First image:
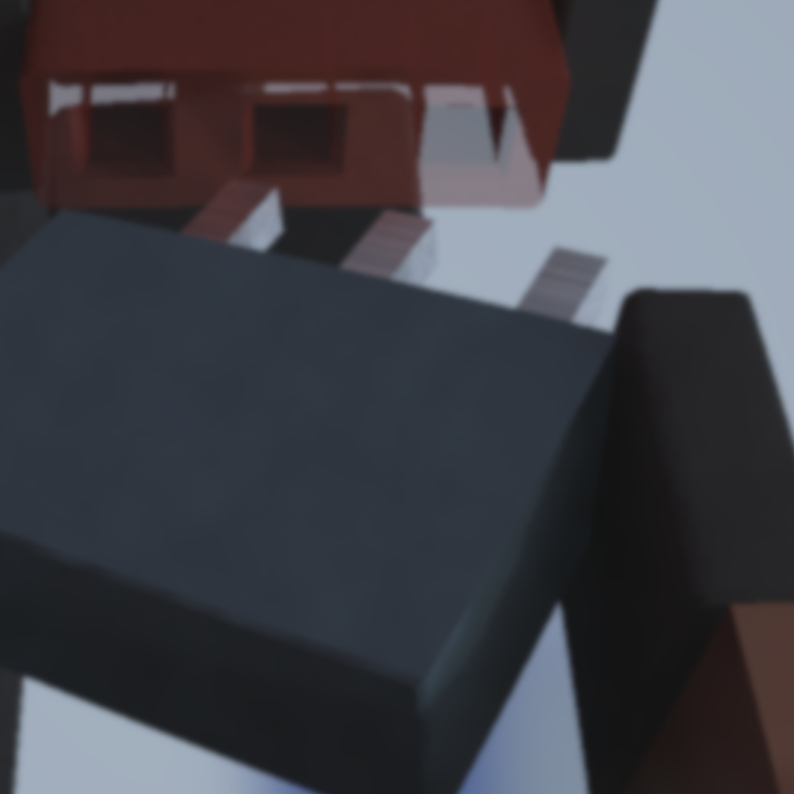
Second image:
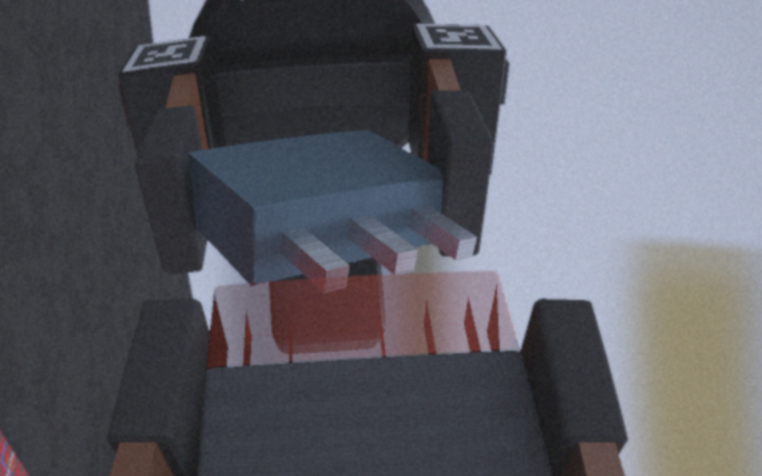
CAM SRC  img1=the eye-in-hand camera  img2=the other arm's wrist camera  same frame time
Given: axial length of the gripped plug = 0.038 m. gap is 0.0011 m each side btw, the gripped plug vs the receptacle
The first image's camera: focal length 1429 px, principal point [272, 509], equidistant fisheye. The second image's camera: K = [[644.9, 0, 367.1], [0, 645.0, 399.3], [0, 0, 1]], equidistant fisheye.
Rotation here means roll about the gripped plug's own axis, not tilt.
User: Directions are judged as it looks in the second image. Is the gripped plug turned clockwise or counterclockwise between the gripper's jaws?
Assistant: clockwise
